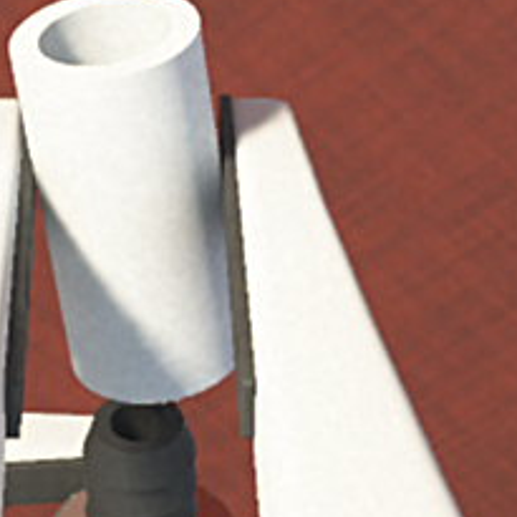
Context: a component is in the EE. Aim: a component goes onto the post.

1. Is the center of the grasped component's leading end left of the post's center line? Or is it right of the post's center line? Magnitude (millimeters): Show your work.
Leading end at [159, 351], post at [138, 421]
Gap along the axis ≈ 8.1 mm
Pushed straight on, it lands at [161, 430]
Its miss has a component of 23.4 px right
Scale that way ≈ 12.86 px/mm
Offset = 23.4 / 12.86 = 1.8 mm
Answer: 1.8 mm right
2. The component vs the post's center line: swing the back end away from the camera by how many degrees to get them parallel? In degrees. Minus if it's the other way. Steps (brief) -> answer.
If it were straight, the component would be seen about 49° from end-on
It's seen about 55° from end-on
Its back end leans 55 - 49 = 6° away from the camera, so its leading end points toward the camera
Answer: -6
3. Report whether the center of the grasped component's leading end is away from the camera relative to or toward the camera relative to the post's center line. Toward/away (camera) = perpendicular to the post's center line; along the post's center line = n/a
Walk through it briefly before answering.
Leading end at [159, 351], post at [138, 421]
Gap along the axis ≈ 8.1 mm
Pushed straight on, it lands at [161, 430]
Its miss has a component of 9.8 px toward the camera
Scale that way ≈ 8.86 px/mm
Offset = 9.8 / 8.86 = 1.1 mm
Answer: Toward
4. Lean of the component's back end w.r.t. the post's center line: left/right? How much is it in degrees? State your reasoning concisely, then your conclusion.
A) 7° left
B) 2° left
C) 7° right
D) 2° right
Leading end at [159, 351]
20 mm back along its center line: [119, 124]
If it were straight, that would be at [153, 136]
The difference has a component of 33.0 px left
At about 14.17 px/mm, that's 33.0 / 14.17 = 2.3 mm
Its back end leans asin(2.3 / 20) = 7° that way, so its leading end points right
Answer: A
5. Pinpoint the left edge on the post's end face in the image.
[92, 423]
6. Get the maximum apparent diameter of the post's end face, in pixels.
91
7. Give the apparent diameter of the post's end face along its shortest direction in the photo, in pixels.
62
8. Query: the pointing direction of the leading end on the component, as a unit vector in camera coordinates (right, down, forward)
[0.15, 0.86, 0.49]
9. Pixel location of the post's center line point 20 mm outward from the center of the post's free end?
[130, 218]
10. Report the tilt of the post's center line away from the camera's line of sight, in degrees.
47
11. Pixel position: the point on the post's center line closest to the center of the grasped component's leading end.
[135, 342]
